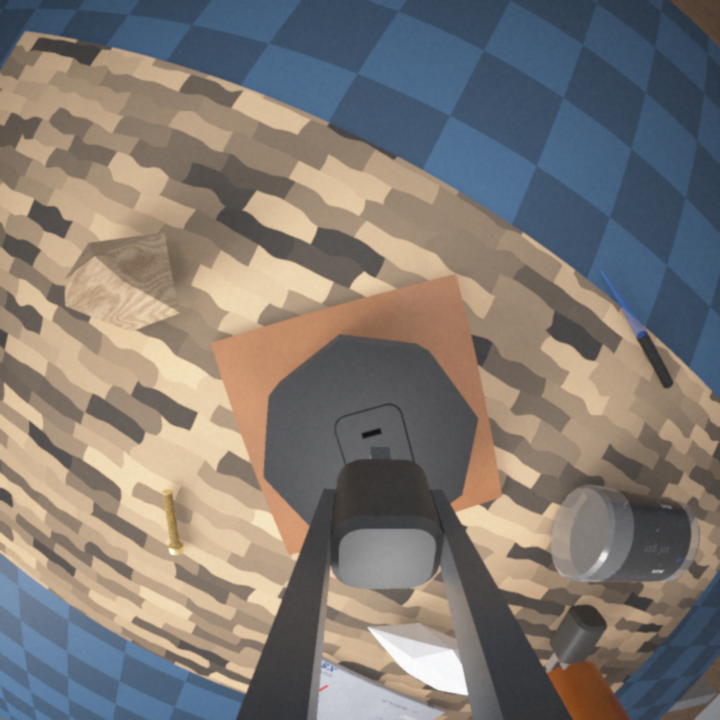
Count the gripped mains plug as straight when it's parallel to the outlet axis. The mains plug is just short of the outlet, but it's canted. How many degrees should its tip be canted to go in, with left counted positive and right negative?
+4°

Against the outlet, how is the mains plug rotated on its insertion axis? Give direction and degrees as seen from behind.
Clockwise 16°

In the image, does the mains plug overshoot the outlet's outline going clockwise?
Yes.

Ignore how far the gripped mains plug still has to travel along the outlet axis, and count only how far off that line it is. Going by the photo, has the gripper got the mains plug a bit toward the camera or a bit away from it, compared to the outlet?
A bit away from the camera, 1.8 mm.

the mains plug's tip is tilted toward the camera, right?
yes

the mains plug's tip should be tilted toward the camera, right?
no

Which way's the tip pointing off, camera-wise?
Toward the camera.
